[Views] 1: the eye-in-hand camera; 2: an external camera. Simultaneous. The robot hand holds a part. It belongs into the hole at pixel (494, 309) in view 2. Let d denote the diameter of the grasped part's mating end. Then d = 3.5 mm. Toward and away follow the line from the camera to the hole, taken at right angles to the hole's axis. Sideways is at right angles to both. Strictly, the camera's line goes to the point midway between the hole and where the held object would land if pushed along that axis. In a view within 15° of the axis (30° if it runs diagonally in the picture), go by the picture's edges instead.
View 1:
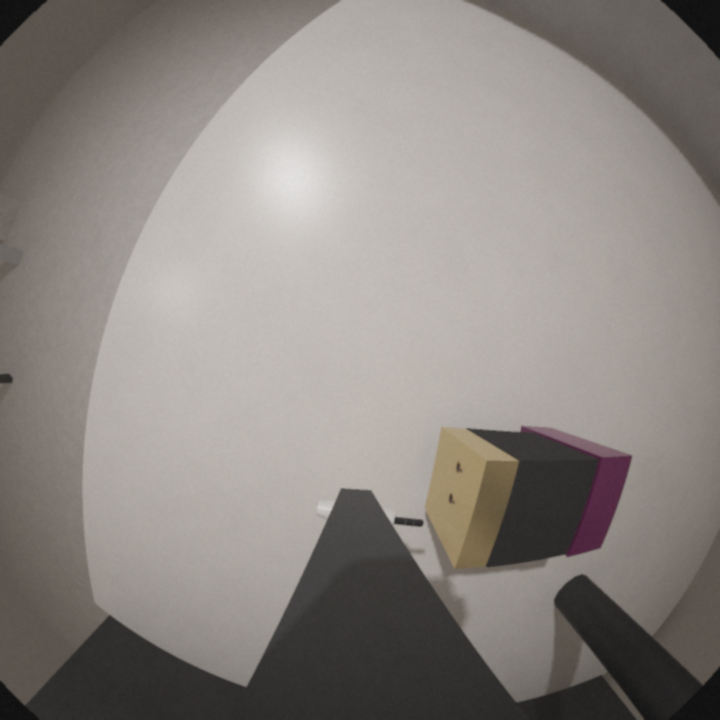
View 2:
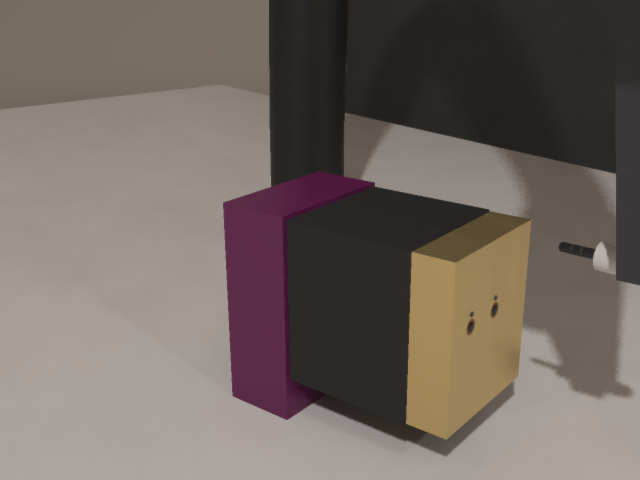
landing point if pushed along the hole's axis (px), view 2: (497, 232)
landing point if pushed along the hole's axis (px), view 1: (472, 523)
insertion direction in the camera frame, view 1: [0.99, 0.13, 0.01]
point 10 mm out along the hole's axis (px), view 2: (519, 316)
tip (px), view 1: (422, 523)
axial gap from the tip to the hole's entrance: 23.4 mm
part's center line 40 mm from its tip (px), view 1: (328, 510)
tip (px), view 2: (560, 246)
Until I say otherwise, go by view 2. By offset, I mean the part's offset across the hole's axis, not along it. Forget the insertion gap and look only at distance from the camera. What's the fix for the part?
Move it away from the camera.
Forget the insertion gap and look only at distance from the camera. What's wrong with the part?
Too close to the camera.
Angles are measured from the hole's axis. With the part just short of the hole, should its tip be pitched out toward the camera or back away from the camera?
Out toward the camera
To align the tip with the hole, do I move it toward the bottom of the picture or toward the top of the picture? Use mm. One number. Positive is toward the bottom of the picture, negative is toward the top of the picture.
27.6
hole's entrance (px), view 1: (450, 498)
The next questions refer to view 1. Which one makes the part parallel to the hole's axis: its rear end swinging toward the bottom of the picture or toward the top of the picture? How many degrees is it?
down, 3°
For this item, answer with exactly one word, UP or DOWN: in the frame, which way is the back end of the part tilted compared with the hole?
UP
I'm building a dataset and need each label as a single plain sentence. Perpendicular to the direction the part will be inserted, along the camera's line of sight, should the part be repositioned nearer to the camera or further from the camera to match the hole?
It should be repositioned further from the camera.
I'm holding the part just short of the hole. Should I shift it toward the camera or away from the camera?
I should shift it away from the camera.
